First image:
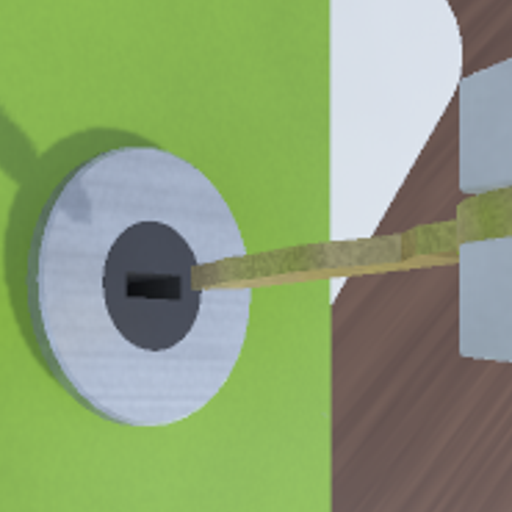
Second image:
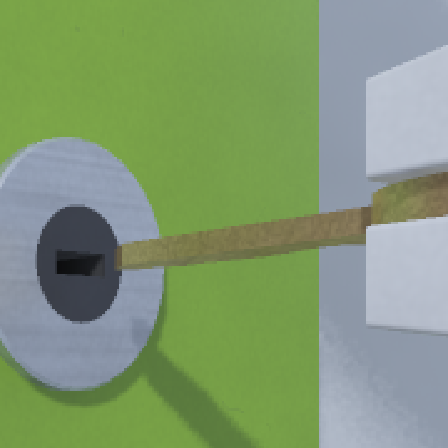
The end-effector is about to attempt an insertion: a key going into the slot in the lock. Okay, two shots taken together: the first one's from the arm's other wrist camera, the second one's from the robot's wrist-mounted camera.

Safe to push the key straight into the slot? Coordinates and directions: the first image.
Yes. It's lined up and straight, so slide it straight in.
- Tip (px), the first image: [198, 278]
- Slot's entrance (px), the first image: [153, 286]
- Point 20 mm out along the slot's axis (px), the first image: [326, 261]
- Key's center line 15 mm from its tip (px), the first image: [336, 259]
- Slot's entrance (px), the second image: [80, 264]
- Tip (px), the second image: [122, 259]
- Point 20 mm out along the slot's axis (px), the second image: [243, 242]
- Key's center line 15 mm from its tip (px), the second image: [253, 242]
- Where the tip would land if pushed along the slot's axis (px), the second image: [80, 265]
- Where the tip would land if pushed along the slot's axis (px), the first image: [153, 284]
